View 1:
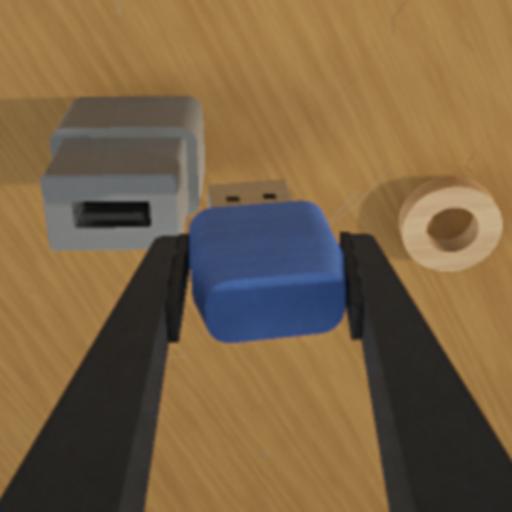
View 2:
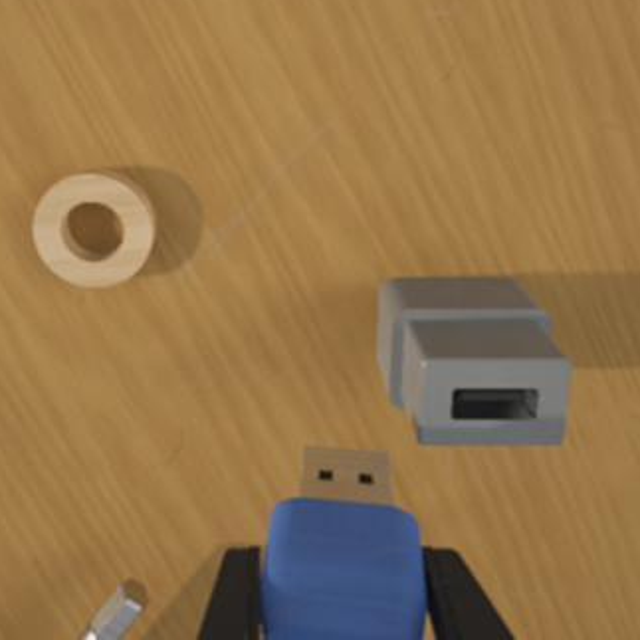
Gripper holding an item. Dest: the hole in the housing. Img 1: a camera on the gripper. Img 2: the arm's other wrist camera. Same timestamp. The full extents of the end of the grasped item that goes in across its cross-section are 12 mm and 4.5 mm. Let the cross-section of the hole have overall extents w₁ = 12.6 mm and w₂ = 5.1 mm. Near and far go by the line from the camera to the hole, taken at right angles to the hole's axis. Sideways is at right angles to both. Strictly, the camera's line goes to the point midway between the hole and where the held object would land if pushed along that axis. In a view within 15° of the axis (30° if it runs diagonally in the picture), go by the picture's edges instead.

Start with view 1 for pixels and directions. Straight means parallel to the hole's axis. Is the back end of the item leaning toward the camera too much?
Yes
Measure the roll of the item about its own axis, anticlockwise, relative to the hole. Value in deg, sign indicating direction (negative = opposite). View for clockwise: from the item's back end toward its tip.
0
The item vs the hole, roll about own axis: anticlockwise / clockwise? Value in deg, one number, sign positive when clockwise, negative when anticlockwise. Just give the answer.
0
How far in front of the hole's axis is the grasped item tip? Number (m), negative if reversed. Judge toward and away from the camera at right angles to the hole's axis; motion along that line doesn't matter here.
+0.011
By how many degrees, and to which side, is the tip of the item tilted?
6° to the left
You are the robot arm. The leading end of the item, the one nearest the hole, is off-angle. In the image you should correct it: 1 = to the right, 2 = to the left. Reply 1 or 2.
1
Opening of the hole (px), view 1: (111, 214)
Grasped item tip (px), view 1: (247, 194)
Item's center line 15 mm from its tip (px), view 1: (259, 244)
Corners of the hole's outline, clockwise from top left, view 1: (70, 201), (149, 200), (151, 227), (74, 228)
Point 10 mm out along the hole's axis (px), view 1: (98, 253)
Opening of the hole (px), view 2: (494, 404)
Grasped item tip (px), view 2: (346, 460)
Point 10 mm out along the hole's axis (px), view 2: (518, 445)
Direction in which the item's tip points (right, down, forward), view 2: [0.13, -0.34, 0.93]
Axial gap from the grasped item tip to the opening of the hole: 0.004 m
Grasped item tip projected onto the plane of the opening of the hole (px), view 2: (342, 441)
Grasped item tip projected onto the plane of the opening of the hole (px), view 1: (247, 180)
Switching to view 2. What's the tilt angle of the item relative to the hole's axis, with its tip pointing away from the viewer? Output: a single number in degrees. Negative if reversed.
-3
